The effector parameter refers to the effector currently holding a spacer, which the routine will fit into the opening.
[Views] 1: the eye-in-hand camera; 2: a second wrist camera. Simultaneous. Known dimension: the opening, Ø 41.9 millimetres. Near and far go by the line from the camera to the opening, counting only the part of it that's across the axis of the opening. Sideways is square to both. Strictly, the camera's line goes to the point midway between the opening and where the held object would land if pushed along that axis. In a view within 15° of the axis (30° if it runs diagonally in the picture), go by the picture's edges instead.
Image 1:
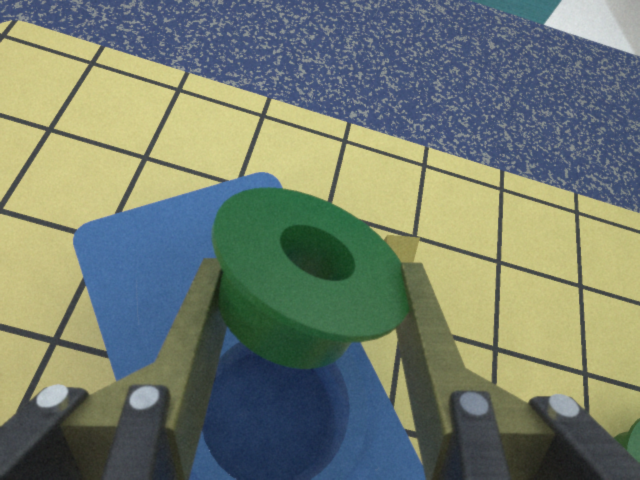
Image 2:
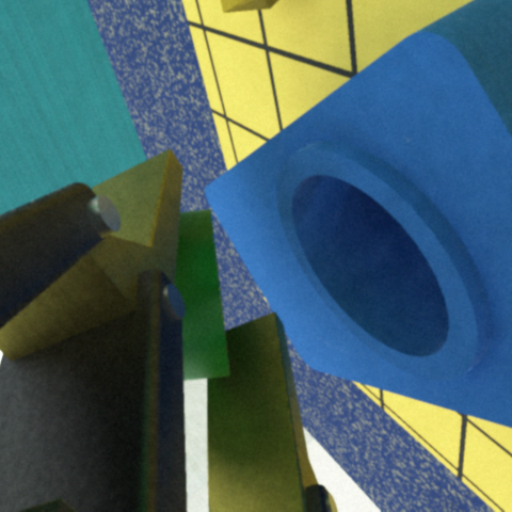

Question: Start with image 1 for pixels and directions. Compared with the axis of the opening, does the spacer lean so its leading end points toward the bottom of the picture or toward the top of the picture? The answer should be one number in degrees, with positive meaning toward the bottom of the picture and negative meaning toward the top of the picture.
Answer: 26.0

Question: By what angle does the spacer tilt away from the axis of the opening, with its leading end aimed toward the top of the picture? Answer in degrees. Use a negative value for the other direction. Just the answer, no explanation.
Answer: -26.0

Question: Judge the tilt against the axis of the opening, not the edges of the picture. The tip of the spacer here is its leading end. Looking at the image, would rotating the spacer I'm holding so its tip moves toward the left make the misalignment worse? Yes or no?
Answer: Yes

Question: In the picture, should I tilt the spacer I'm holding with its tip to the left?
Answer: No

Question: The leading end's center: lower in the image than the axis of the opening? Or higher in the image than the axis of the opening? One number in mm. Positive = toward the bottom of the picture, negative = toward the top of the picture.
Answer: -21.2

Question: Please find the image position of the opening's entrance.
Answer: (277, 405)

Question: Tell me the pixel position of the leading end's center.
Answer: (287, 308)

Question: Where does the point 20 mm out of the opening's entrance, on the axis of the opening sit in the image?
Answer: (286, 396)

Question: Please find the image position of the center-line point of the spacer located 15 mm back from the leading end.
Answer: (310, 266)

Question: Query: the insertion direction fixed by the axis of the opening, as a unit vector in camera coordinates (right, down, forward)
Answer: [-0.20, 0.43, 0.88]

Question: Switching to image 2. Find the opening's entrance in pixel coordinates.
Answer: (359, 266)

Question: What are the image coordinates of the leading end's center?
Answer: (220, 290)

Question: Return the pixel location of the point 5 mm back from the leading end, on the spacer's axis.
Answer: (197, 292)

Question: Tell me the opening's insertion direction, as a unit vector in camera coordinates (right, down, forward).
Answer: [0.82, -0.49, 0.30]

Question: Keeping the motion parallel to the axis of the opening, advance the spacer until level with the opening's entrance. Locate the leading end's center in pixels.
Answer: (297, 239)

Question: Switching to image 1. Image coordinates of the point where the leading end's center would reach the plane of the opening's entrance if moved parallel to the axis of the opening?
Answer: (277, 330)
